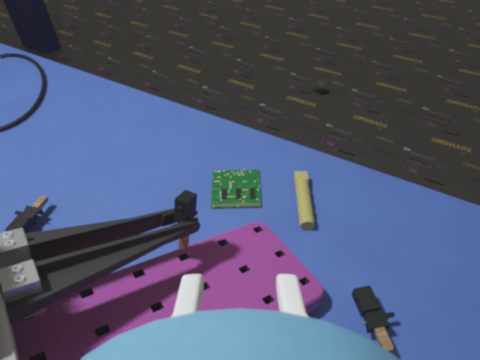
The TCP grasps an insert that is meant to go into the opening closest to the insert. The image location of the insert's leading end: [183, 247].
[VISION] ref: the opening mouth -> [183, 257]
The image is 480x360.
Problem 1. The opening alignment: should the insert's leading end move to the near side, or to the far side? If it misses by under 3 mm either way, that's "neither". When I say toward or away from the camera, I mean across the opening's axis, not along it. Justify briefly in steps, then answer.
Leading end at [183, 247], opening at [183, 257]
Gap along the axis ≈ 8.4 mm
Pushed straight in, it lands at [182, 255]
Its miss has a component of 1.5 px to the far side
Scale that way ≈ 1.03 px/mm
Offset = 1.5 / 1.03 = 1.5 mm
Answer: neither
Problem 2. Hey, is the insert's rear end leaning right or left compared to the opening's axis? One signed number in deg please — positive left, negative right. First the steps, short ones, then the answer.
Leading end at [183, 247]
30 mm back along its center line: [185, 215]
If it were straight, that would be at [187, 217]
The difference has a component of 2.4 px left
At about 1.46 px/mm, that's 2.4 / 1.46 = 1.6 mm
Its rear end leans asin(1.6 / 30) = 3° that way, so its leading end points right
Answer: +3
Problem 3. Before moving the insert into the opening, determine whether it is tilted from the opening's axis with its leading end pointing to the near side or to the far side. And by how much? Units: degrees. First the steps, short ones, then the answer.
Leading end at [183, 247]
30 mm back along its center line: [185, 215]
If it were straight, that would be at [187, 217]
The difference has a component of 2.6 px to the far side
At about 0.99 px/mm, that's 2.6 / 0.99 = 2.6 mm
Its rear end leans asin(2.6 / 30) = 5° that way, so its leading end points to the near side
Answer: Near side, 5 degrees
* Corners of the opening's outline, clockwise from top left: [177, 256], [186, 252], [190, 257], [180, 261]
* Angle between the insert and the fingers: 90 degrees
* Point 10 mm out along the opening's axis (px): [185, 247]
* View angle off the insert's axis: 48 degrees
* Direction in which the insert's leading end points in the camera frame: [-0.12, 0.85, 0.52]
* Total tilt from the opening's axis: 6 degrees
